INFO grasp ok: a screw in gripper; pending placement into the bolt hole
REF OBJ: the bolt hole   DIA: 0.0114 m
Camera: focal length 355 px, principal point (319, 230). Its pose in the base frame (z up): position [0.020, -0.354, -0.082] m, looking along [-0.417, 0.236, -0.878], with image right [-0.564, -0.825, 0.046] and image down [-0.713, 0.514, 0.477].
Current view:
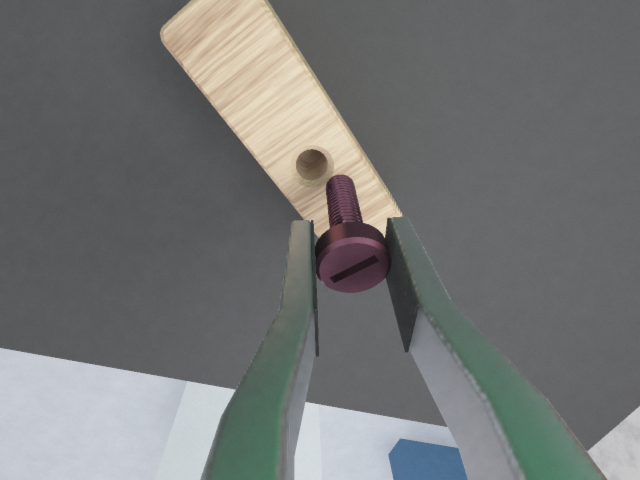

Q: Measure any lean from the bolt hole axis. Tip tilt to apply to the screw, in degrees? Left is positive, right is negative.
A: +2°

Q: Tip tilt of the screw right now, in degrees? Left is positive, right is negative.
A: -2°

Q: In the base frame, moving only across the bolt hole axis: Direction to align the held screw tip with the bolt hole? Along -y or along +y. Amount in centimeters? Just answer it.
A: 0.5 cm +y

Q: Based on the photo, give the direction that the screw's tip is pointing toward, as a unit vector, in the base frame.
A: [0.13, -0.10, -0.99]

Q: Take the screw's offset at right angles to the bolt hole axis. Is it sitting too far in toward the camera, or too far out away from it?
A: Too far out away from it

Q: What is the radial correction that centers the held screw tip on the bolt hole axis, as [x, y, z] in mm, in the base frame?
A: [8.5, 5.1, 0.0]

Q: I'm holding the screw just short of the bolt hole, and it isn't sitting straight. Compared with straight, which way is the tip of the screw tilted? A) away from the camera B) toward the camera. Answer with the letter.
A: B

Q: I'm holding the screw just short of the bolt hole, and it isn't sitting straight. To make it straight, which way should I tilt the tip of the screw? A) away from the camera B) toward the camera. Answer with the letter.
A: A

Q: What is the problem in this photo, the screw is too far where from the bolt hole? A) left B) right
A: B

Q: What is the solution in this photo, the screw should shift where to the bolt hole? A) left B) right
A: A
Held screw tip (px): (339, 186)
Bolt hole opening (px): (312, 166)
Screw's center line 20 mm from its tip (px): (345, 222)
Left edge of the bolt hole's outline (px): (296, 169)
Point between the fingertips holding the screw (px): (349, 242)
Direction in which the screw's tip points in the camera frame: [-0.04, -0.61, 0.79]
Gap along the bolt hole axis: 0.8 cm
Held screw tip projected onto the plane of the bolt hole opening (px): (337, 177)
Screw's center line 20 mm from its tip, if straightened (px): (346, 212)
